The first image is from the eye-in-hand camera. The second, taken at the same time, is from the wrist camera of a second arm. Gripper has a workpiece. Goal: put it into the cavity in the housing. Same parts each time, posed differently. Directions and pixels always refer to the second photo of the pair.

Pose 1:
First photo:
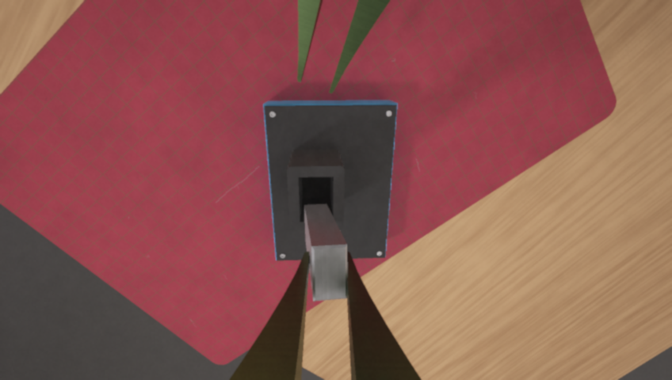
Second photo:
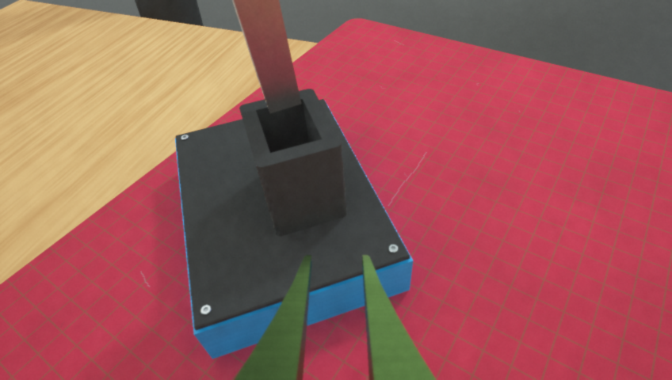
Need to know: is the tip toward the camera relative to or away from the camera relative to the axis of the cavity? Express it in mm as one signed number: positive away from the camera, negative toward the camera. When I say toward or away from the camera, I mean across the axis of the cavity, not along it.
10.6
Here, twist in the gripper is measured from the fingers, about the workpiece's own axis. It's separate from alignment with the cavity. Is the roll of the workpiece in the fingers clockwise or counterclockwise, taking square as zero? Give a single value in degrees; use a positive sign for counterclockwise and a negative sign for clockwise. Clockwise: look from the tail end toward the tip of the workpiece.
1
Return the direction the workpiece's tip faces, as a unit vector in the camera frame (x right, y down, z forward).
[0.07, 0.52, 0.85]

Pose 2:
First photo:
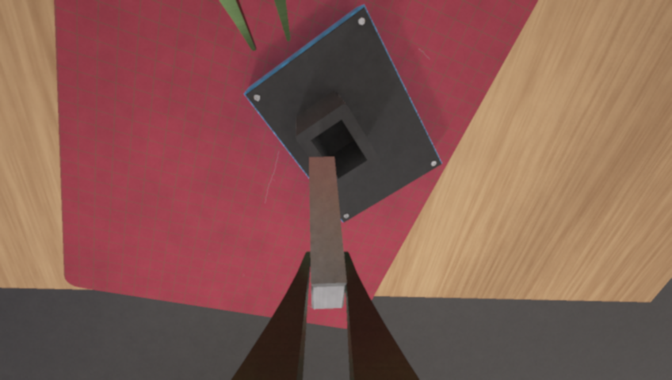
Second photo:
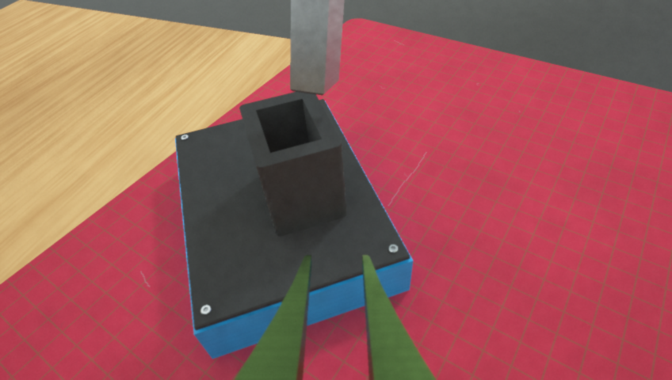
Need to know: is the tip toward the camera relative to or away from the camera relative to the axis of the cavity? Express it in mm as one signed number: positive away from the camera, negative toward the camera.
0.8
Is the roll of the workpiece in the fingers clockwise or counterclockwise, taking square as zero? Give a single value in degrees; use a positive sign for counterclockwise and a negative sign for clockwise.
-2
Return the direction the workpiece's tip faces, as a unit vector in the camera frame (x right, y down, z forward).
[-0.07, 0.88, 0.47]

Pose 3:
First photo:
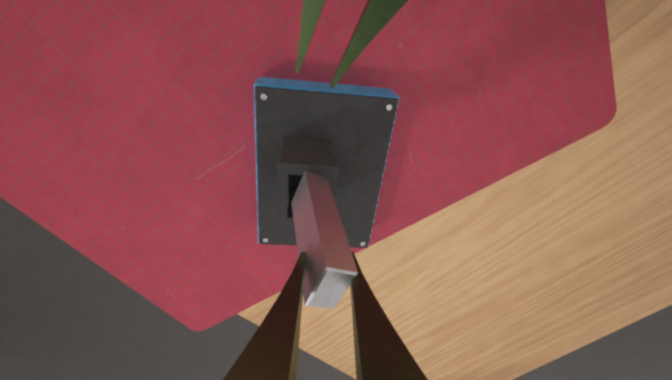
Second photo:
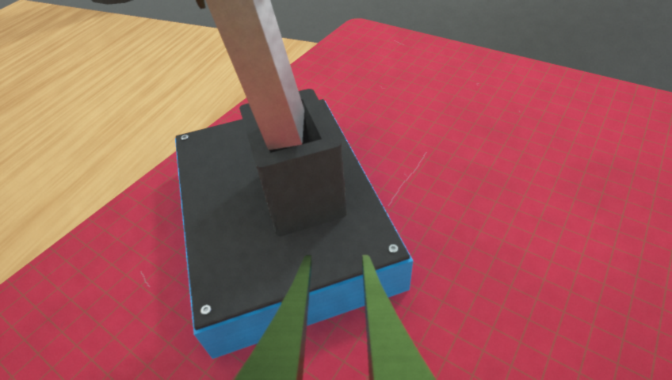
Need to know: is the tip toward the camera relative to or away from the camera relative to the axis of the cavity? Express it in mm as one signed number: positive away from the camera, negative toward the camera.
-7.2
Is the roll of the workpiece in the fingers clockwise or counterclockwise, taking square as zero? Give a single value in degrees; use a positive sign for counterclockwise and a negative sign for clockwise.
-23
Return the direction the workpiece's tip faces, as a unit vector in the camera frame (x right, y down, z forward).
[0.19, 0.68, 0.70]

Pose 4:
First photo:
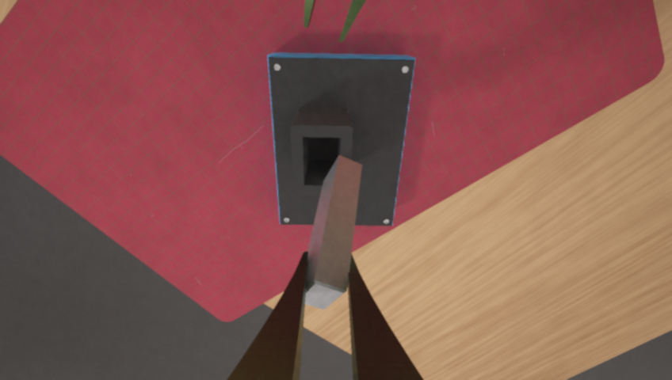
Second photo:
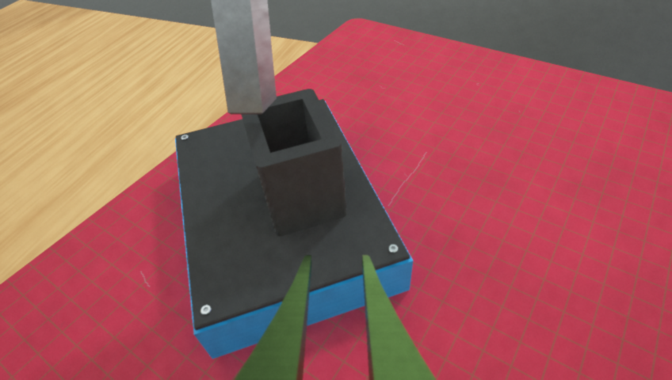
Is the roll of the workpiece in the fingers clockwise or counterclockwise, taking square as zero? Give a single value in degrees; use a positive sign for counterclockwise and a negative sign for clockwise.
-23
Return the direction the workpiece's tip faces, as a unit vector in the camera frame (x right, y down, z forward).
[0.03, 0.90, 0.43]

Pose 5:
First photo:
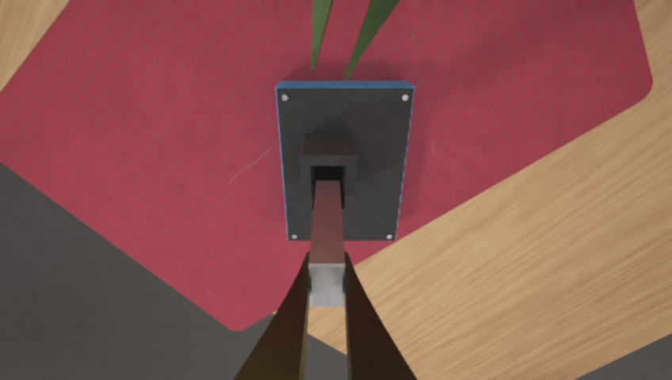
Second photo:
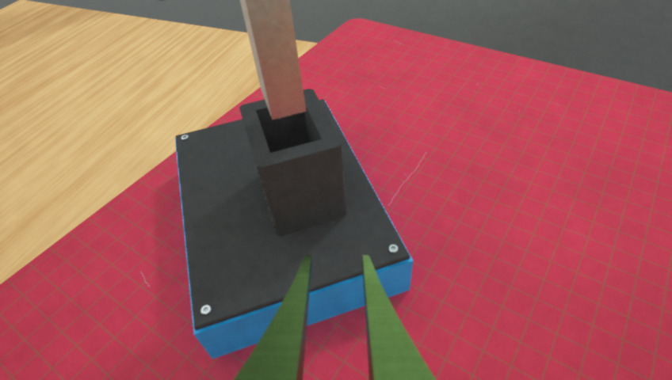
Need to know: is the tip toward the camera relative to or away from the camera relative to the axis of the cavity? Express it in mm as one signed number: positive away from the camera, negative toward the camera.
0.0
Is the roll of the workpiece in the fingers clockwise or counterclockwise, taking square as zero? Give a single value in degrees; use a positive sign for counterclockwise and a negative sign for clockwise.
0
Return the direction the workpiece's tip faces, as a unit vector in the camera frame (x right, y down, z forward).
[0.06, 0.68, 0.73]
